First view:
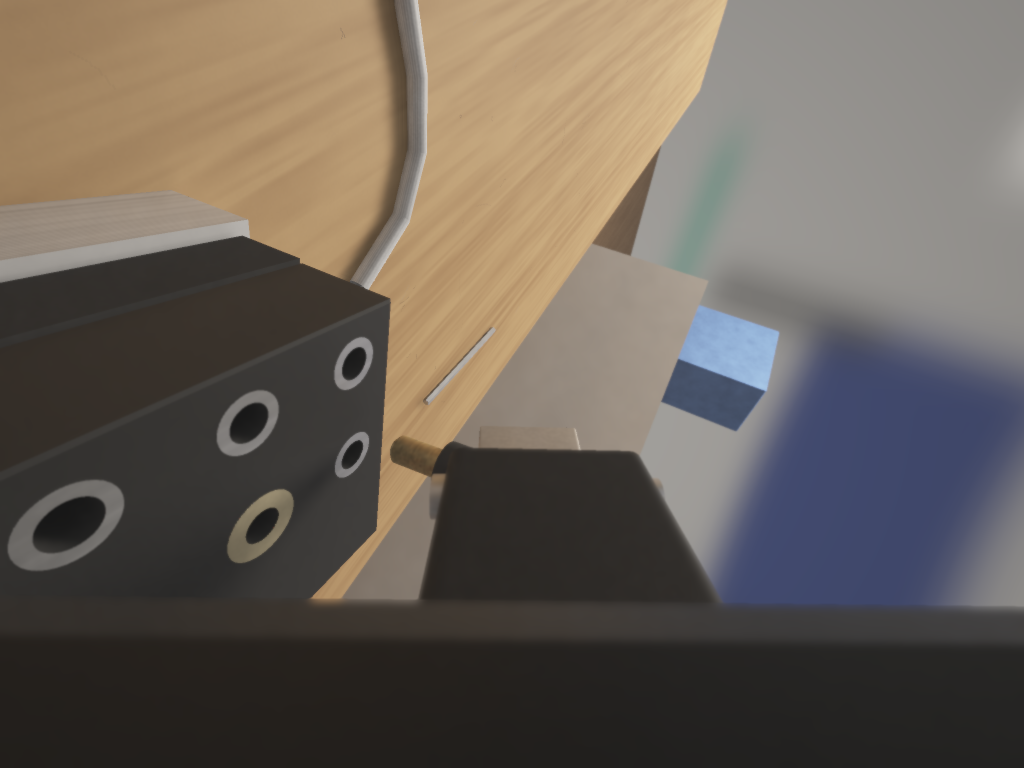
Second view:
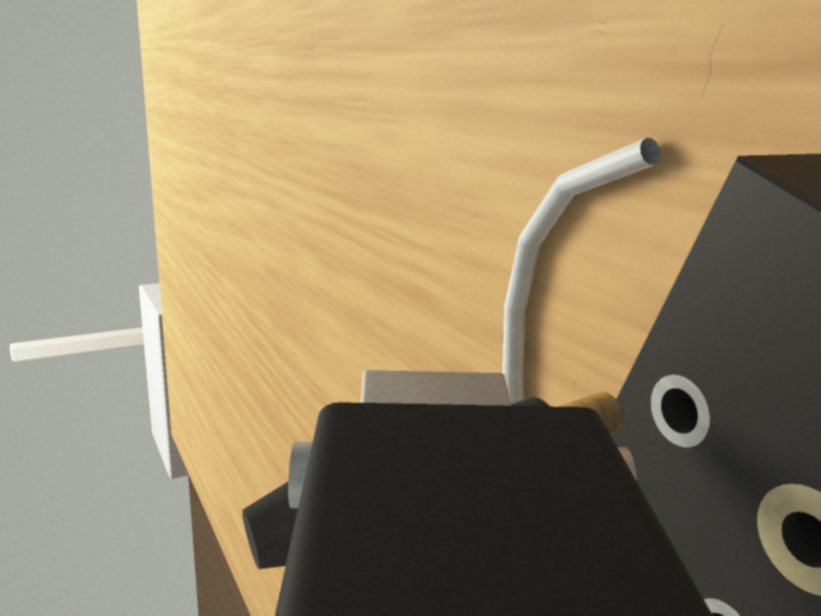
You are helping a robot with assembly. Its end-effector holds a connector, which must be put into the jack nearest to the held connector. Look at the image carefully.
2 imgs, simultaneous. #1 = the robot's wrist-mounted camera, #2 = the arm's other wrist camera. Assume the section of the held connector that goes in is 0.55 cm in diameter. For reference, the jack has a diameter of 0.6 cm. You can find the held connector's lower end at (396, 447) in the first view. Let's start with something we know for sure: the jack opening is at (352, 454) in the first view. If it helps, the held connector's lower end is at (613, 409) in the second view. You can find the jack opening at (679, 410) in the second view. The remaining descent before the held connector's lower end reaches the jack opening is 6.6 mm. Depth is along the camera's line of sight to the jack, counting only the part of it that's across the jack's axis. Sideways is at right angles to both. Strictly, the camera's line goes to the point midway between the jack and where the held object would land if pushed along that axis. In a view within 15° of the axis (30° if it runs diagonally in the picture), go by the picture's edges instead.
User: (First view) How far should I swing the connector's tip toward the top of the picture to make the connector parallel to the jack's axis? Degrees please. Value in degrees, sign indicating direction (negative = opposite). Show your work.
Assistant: Tip at (396, 447)
10 mm back along its center line: (441, 464)
If it were straight, that would be at (440, 470)
The difference has a component of 4.6 px toward the top of the picture
At about 5.57 px/mm, that's 4.6 / 5.57 = 0.8 mm
Its tail end leans asin(0.8 / 10) = 5° that way, so its tip points toward the bottom of the picture
=> 5
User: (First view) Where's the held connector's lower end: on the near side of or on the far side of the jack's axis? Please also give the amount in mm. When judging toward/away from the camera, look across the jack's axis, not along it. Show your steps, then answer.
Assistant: The first view: tip at (396, 447), jack at (352, 454)
The second view: tip at (613, 409), jack at (679, 410)
Let g be the gap along the axis, d the offset away from the first view's camera, and s the offset downward in the first view
s ≈ -4.7 mm
In the first view it looks 6.3 mm out along the axis: 0.88 g + 0.47 d + 0.01 s = 6.3
In the second view it looks -2.2 mm across the axis (down is positive): -0.97 d + 0.24 s = -2.2
Solving: g = 6.6 mm, d = 1.1 mm
=> 1.1 mm to the far side
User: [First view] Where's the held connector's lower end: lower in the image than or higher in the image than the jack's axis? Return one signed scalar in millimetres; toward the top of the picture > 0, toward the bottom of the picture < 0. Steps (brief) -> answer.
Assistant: Tip at (396, 447), jack at (352, 454)
Gap along the axis ≈ 6.6 mm
Pushed straight in, it lands at (367, 433)
Its miss has a component of 25.7 px toward the top of the picture
Scale that way ≈ 5.4 px/mm
Offset = 25.7 / 5.4 = 4.8 mm
=> 4.8
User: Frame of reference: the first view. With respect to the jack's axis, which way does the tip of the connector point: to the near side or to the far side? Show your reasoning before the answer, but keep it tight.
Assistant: If it were straight, the connector would be seen about 66° from end-on
It's seen about 60° from end-on
Its tail end leans 66 - 60 = 6° to the near side, so its tip points to the far side
=> Far side
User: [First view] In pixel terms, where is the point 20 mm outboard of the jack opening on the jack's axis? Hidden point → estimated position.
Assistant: (442, 501)
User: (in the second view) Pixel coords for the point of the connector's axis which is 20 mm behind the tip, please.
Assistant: (482, 456)
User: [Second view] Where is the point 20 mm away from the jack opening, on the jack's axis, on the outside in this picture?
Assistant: (557, 442)
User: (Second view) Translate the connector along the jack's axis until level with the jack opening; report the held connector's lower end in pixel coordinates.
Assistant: (650, 400)
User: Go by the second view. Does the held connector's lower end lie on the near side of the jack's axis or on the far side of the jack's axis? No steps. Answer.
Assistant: Far side
